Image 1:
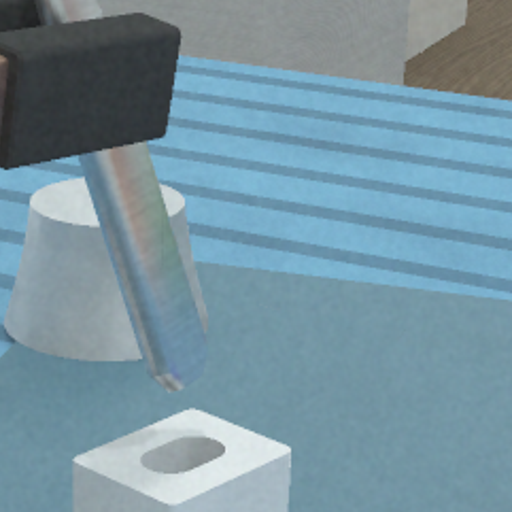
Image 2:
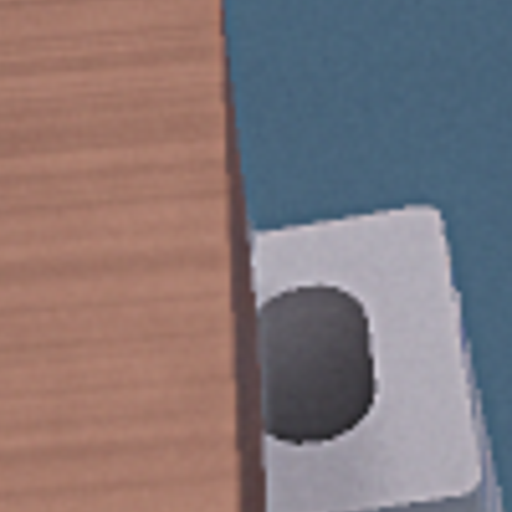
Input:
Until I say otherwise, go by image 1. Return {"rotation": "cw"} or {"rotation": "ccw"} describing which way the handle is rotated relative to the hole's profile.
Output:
{"rotation": "ccw"}
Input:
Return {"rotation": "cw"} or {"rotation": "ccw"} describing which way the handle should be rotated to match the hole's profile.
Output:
{"rotation": "cw"}
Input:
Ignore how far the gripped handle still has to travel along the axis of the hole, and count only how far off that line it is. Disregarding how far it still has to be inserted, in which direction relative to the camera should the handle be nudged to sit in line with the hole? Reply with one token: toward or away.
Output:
toward
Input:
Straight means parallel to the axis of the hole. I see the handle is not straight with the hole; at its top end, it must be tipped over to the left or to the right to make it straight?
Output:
It must be tipped to the right.
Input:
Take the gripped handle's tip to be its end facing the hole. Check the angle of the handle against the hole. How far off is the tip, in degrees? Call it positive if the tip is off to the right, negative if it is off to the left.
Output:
+18°
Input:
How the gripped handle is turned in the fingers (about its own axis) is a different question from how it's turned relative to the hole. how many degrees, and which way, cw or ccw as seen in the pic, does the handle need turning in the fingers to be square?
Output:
6° cw
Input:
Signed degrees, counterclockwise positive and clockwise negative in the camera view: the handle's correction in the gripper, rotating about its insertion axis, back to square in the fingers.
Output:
-6°
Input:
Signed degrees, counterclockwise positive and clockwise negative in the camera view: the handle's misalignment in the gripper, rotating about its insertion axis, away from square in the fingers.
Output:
6°
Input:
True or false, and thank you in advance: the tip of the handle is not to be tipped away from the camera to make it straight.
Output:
False
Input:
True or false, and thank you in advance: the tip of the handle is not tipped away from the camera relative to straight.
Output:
True
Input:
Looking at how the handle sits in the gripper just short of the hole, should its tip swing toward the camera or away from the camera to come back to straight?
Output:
Its tip should swing 4° away from the camera.
